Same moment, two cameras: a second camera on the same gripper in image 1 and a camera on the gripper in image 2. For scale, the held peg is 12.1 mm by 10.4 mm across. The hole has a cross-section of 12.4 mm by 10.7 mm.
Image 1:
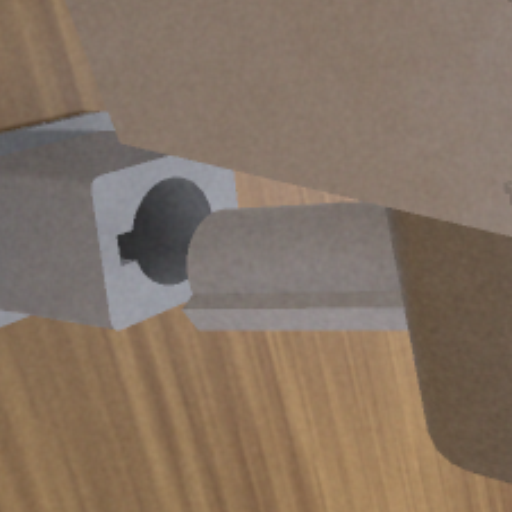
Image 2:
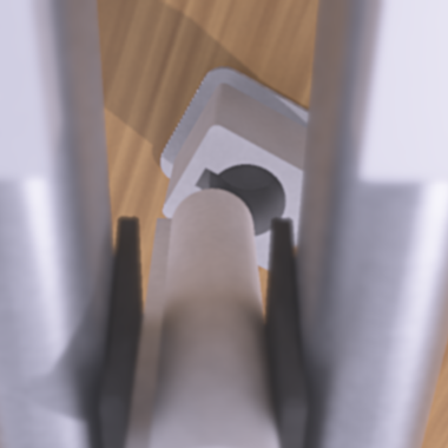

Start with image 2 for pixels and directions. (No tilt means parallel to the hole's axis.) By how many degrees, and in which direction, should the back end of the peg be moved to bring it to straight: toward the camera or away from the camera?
7°, away from the camera
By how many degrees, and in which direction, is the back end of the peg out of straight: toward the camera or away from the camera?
7°, toward the camera
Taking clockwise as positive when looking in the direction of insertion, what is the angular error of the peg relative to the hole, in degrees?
-29°
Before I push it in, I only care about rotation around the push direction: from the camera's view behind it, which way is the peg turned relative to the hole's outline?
Counterclockwise
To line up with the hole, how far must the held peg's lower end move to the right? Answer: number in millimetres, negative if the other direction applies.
4.0
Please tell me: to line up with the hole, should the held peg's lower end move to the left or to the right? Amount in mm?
4.0 mm right
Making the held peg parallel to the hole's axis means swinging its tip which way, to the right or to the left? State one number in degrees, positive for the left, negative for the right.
-3
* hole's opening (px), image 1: [174, 231]
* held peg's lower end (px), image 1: [225, 265]
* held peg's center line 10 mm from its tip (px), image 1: [309, 262]
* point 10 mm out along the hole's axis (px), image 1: [253, 241]
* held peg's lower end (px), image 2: [211, 227]
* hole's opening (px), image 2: [245, 201]
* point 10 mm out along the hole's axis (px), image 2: [243, 234]
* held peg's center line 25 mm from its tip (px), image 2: [212, 305]
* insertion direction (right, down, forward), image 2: [0.08, -0.53, 0.84]
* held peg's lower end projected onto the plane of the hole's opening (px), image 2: [216, 195]
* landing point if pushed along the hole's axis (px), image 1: [146, 254]
